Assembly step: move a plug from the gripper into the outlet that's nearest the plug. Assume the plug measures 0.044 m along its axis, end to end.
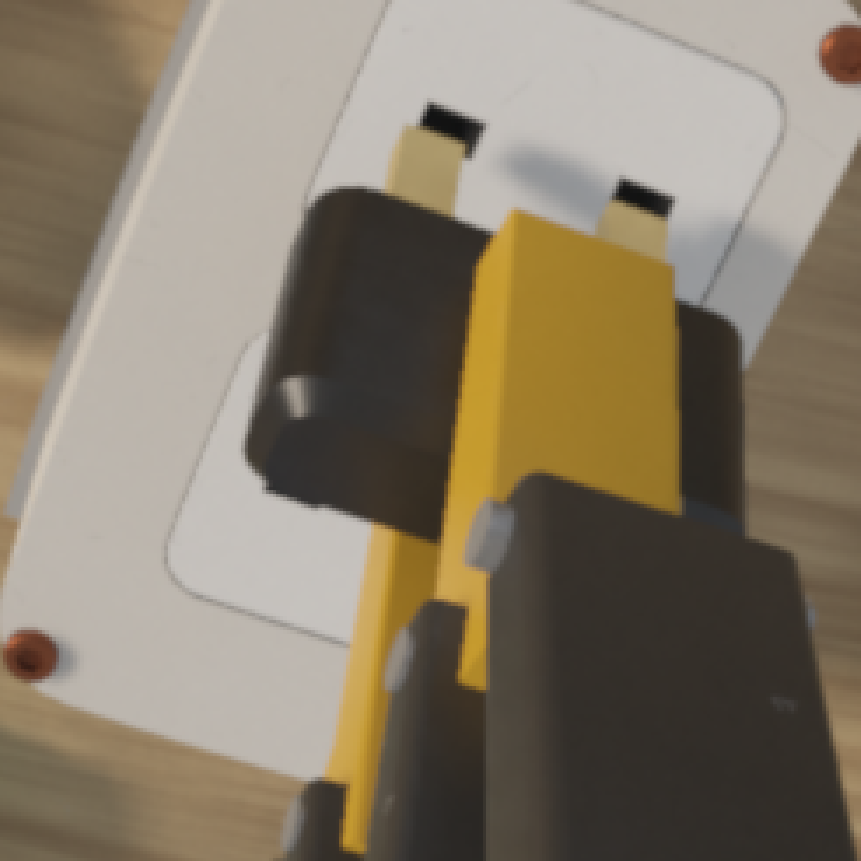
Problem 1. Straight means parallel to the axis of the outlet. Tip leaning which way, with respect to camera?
Toward the camera.
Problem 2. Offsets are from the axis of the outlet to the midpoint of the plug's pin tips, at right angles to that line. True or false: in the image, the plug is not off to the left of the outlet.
False
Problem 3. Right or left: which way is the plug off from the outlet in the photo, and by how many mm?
Left, 2.0 mm
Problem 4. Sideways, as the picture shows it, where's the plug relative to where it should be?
Too far left
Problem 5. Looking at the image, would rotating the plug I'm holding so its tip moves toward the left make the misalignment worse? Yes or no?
No
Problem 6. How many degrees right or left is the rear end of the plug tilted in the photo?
16° left.
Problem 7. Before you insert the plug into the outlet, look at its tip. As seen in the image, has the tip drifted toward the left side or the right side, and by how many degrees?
The right side, 16 degrees
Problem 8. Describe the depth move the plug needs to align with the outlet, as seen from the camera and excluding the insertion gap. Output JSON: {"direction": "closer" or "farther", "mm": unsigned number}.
{"direction": "farther", "mm": 2.0}
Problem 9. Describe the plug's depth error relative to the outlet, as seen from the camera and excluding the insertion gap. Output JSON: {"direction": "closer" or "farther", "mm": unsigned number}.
{"direction": "closer", "mm": 2.0}
